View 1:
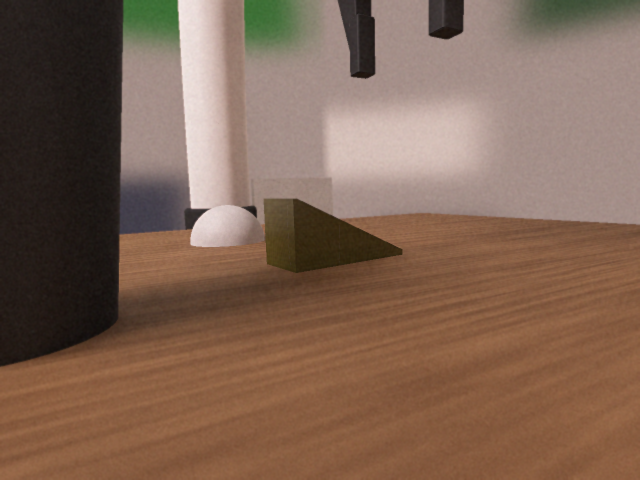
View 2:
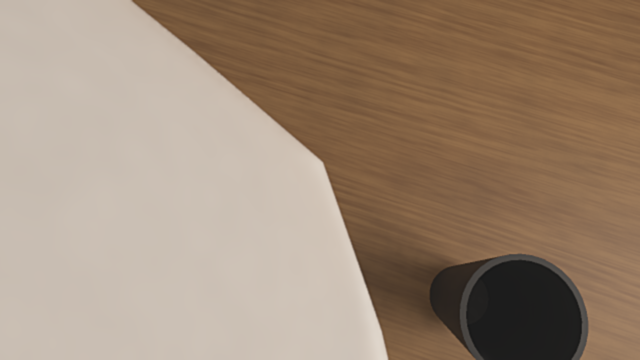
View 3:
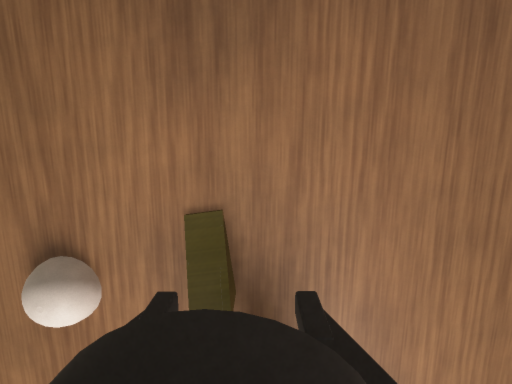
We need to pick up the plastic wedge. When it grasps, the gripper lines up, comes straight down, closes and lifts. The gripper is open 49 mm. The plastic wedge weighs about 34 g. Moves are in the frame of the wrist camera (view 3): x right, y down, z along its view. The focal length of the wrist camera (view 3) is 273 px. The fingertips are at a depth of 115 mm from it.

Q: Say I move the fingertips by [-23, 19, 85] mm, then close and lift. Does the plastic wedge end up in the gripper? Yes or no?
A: Yes

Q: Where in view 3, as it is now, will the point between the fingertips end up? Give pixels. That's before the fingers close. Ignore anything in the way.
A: [212, 282]

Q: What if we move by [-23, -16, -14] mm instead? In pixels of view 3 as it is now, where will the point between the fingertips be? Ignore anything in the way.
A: [171, 274]

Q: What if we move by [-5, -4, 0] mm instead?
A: [225, 292]

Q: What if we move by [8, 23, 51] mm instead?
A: [255, 306]

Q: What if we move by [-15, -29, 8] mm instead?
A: [203, 231]
